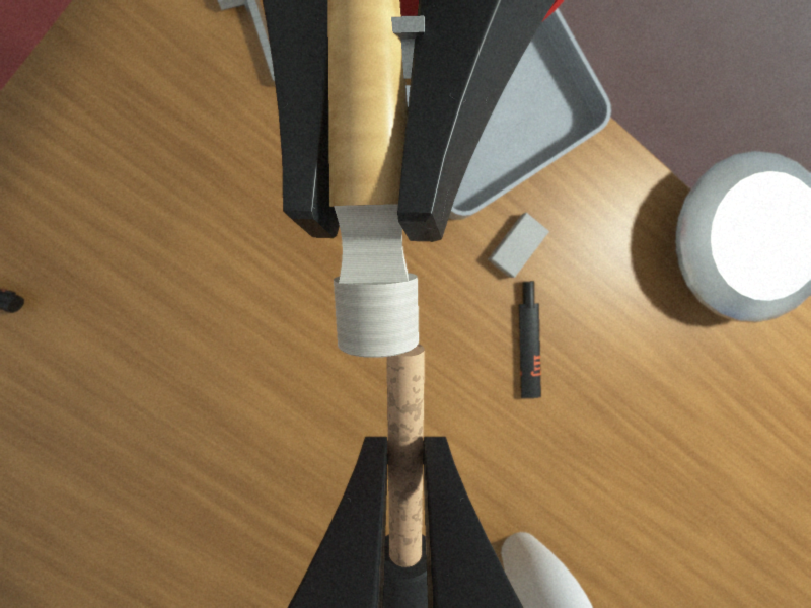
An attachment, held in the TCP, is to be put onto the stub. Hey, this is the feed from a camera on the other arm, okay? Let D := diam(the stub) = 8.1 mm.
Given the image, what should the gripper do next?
Swing the attachment's tail end 3° to the near side, pivoting on its leading end. Shift the attachment 5.1 mm right and 15.5 mm to the far side. Then guide it straight on.
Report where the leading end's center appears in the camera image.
(378, 343)
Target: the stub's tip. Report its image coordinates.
(405, 348)
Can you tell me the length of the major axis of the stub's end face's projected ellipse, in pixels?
38
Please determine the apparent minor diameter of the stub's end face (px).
15
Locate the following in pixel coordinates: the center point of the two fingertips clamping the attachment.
(363, 230)
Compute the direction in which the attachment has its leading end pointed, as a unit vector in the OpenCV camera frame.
[0.03, 0.97, 0.22]
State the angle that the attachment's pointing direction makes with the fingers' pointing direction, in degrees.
26
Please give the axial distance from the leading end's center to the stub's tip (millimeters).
7.4
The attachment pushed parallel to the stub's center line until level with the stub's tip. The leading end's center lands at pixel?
(379, 382)
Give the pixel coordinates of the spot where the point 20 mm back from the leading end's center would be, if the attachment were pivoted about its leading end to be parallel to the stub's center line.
(376, 225)
